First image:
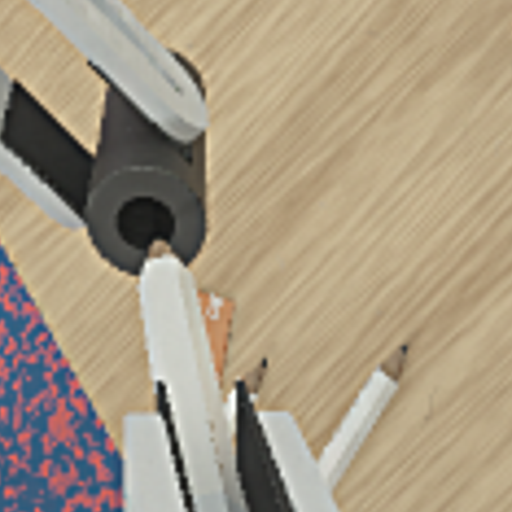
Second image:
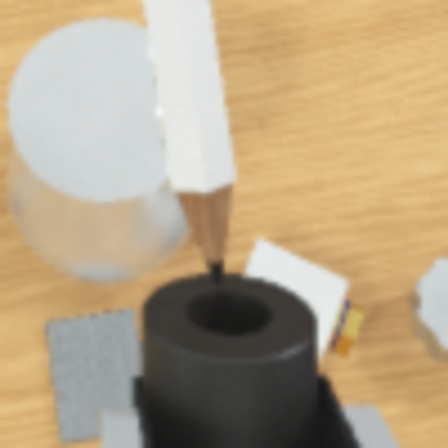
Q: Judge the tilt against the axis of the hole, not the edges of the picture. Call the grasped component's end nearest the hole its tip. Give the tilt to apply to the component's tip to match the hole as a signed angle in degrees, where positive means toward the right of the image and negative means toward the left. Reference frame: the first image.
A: +7°

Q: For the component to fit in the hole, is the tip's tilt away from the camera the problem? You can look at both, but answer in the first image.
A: Yes

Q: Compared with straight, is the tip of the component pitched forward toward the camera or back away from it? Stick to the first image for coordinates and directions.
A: The tip is pitched back away from the camera.

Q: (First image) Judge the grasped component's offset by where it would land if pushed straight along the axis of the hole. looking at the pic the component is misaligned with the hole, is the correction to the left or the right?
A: to the left

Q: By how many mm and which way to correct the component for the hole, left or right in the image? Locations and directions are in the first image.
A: 2.4 mm left
